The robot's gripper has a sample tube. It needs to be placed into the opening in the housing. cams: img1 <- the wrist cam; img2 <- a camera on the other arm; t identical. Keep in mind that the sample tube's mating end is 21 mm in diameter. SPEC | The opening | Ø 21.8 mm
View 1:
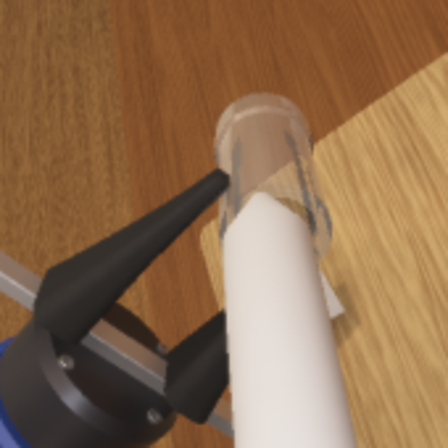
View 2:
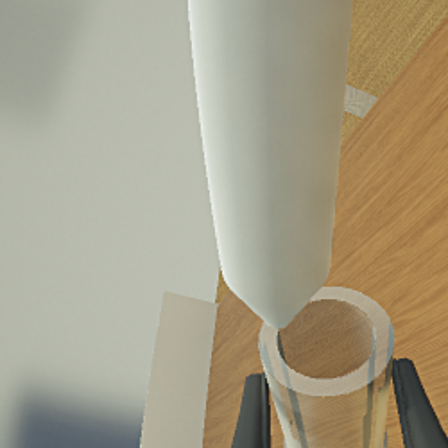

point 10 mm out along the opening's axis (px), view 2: x=323, y=307
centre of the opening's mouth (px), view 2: x=326, y=336
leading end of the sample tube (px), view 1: x=261, y=200
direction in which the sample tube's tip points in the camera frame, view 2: [-0.05, 0.69, 0.73]
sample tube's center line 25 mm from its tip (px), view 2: x=274, y=240
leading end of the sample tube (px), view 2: x=278, y=319
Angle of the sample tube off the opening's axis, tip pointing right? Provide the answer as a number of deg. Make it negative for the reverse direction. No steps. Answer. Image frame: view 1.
-1
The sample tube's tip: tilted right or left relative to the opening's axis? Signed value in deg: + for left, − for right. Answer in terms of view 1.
+1
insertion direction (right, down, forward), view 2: [0.06, 0.73, 0.68]
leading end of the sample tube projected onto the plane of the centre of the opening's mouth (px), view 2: x=279, y=323
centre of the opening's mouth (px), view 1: x=276, y=233
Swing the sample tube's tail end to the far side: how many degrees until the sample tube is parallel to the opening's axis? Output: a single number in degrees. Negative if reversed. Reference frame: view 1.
-7
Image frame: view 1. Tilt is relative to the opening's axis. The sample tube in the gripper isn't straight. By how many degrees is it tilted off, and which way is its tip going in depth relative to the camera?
7°, tip toward the camera
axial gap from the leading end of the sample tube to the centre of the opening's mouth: 1.5 mm
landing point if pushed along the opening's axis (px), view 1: x=261, y=197
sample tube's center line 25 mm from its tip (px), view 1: x=269, y=261
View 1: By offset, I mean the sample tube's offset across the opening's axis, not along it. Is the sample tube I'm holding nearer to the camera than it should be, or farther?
It's nearer than it should be.
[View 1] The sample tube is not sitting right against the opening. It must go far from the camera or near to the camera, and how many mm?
Far from the camera, by 11.1 mm.
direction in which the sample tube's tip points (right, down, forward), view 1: [-0.11, -0.73, 0.67]
